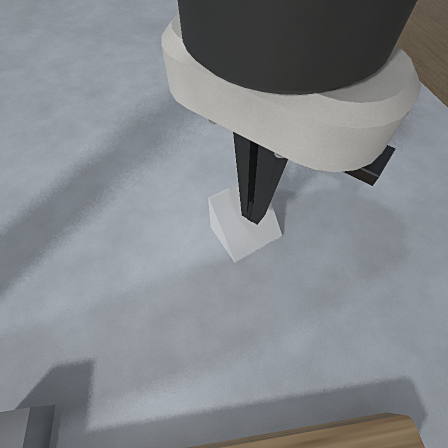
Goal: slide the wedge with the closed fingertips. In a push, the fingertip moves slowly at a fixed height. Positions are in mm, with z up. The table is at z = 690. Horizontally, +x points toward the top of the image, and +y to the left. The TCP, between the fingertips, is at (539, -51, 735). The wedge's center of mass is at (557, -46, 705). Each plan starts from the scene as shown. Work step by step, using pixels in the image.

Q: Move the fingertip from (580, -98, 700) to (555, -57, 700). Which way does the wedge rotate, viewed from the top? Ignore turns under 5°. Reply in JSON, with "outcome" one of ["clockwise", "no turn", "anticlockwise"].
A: Center of mass: (243, 217)
Path: (299, 199) to (255, 222)
Looking along the push, its line passes 7 mm left of the center of mass.
Pushing on the left turns it clockwise.
Answer: {"outcome": "clockwise"}

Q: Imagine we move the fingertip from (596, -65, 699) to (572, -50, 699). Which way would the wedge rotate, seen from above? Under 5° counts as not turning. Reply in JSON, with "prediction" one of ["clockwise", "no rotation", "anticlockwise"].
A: Center of mass: (243, 217)
Path: (261, 186) to (247, 207)
Looking along the push, its line passes 4 mm right of the center of mass.
That leaves almost no lever to turn it.
Answer: {"prediction": "no rotation"}

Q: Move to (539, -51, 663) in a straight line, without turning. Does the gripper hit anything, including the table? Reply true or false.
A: Path of the gripper's tip: (253, 216) to (246, 257)
Height above the table: 45 mm to -27 mm
After 25 mm, a finger hits the wedge at (247, 223).
Answer: true

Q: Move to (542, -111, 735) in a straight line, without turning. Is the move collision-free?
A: Path of the gripper's tip: (253, 216) to (335, 213)
Height above the table: 45 mm to 45 mm
Nothing is in the way.
Answer: Yes.
